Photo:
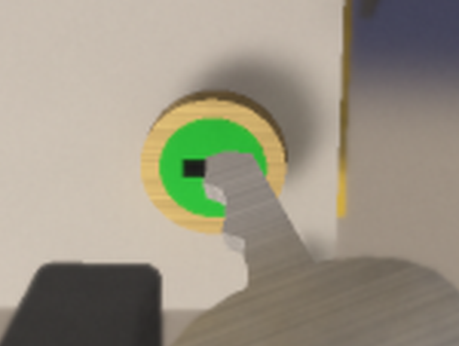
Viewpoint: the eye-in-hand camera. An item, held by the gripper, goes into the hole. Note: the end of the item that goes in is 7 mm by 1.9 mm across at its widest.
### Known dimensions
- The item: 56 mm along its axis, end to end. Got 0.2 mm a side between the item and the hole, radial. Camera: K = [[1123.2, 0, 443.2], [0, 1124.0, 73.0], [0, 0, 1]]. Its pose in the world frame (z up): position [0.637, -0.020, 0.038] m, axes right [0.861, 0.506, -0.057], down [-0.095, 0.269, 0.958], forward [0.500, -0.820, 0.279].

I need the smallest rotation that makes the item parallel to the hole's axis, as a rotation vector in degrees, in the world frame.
[0, 0, 15]

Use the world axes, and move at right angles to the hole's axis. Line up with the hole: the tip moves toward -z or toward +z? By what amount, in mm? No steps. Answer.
+z, 4.7 mm

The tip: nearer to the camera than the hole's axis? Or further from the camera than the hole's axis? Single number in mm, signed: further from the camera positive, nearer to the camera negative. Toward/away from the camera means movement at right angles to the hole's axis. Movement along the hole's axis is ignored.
-5.0

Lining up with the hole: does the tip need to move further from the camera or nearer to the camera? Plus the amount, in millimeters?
Further, 5.0 mm

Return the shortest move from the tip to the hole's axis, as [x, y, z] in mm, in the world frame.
[-1.4, -0.6, 4.7]

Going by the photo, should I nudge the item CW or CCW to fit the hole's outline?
Nudge it 15.2° CW.

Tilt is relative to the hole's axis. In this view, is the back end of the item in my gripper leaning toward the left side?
No

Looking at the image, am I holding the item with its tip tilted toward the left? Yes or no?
Yes
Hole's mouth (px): [213, 168]
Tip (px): [218, 161]
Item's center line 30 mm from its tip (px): [278, 284]
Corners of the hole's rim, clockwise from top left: [182, 158], [244, 159], [244, 177], [182, 176]
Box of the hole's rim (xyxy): [182, 158, 244, 177]
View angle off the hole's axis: 22.0 deg
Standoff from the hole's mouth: 10.0 mm
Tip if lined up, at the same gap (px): [204, 200]
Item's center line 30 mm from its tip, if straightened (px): [185, 286]
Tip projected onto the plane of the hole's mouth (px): [226, 131]
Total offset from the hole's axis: 5.0 mm
